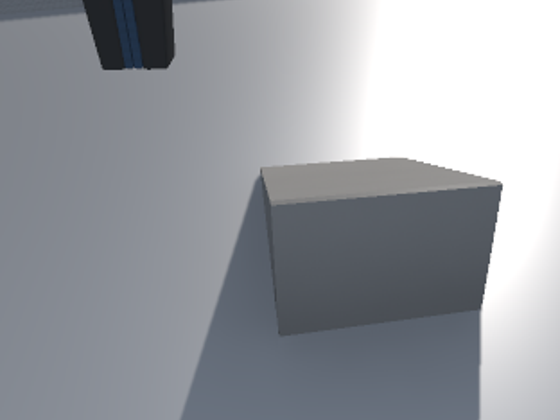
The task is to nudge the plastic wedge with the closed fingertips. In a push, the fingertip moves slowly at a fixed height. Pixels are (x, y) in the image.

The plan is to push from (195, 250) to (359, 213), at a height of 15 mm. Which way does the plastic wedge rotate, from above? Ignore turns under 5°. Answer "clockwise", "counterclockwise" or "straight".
straight

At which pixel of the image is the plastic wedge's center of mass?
(362, 216)

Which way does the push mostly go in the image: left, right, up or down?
right
